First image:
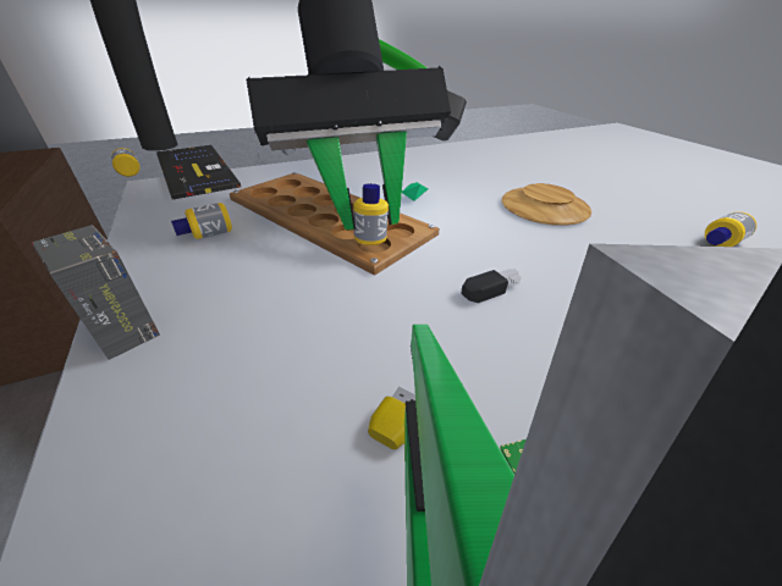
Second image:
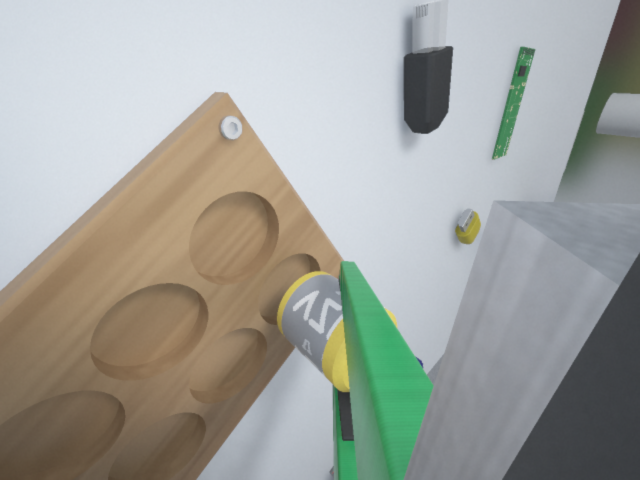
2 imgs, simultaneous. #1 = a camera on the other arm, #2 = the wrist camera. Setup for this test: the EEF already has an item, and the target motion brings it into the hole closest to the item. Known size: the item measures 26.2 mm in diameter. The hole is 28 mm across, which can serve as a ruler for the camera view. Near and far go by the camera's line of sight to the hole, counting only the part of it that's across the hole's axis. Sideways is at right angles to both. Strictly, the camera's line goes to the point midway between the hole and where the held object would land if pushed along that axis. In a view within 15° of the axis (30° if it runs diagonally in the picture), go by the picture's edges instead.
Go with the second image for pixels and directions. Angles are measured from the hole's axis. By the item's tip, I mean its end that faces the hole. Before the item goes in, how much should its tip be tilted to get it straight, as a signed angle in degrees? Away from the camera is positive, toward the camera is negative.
-5°

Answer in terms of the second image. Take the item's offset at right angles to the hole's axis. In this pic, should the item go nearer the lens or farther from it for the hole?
Nearer

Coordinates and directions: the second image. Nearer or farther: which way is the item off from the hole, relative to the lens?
Farther
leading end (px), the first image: (370, 239)
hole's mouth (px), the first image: (374, 243)
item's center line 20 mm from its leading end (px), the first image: (370, 216)
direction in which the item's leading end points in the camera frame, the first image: [-0.05, 0.84, 0.54]
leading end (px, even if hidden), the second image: (306, 303)
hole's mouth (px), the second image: (292, 289)
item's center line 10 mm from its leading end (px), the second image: (323, 317)
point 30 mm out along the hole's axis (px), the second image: (355, 335)
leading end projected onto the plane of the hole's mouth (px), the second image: (296, 296)
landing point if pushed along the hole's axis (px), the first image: (370, 245)

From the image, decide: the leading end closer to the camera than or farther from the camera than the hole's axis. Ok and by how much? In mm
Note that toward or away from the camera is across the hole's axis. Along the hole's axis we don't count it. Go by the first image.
3 mm closer
